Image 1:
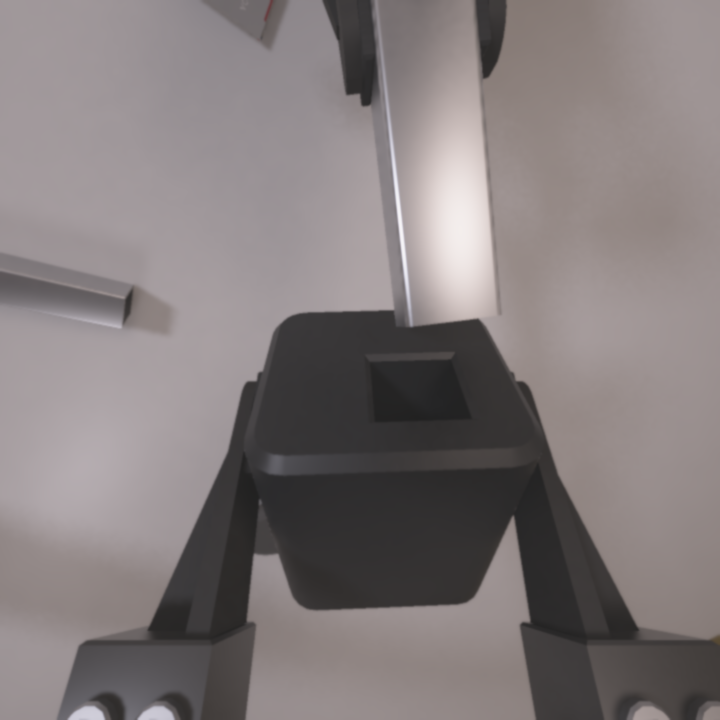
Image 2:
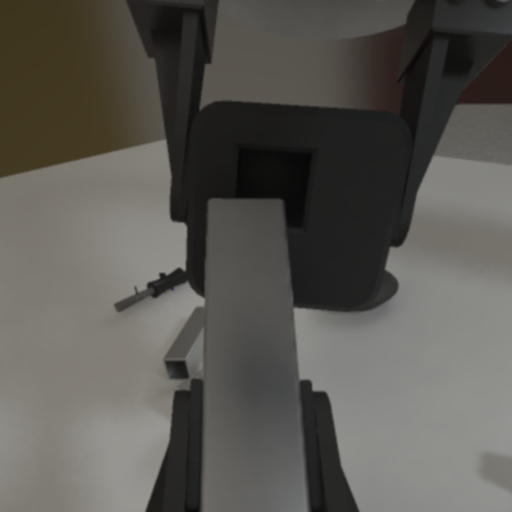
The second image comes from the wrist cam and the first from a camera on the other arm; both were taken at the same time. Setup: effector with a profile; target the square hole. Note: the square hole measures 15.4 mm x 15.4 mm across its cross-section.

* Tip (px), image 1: (443, 321)
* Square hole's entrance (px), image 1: (416, 383)
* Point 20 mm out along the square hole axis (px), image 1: (428, 274)
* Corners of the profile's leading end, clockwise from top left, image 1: (395, 326), (472, 316), (504, 314), (406, 327)
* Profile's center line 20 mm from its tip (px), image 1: (431, 200)
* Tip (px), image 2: (244, 228)
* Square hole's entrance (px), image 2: (271, 190)
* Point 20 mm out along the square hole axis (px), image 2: (272, 205)
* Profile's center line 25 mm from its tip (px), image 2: (246, 328)
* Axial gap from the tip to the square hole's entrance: 8 mm
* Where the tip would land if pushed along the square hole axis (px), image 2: (245, 220)
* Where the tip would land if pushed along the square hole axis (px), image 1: (437, 358)
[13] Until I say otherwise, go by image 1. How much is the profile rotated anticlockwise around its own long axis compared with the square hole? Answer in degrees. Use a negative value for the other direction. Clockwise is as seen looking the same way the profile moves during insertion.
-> 1.7
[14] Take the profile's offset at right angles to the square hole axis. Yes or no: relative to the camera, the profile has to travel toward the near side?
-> Yes
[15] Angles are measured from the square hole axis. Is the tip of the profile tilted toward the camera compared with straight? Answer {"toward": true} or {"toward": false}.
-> {"toward": true}
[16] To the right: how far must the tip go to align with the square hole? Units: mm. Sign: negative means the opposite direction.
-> -3
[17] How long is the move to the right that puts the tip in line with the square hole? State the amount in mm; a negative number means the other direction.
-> -3
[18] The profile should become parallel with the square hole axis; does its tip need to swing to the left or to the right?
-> Left
